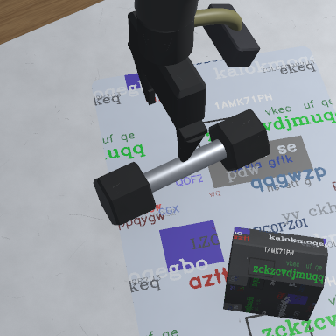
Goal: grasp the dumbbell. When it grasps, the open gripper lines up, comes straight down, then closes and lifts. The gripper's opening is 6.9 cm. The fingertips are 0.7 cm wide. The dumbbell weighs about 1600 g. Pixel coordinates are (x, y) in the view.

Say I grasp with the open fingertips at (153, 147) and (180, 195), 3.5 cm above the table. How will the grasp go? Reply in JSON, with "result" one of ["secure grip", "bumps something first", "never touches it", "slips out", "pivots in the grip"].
{"result": "slips out"}
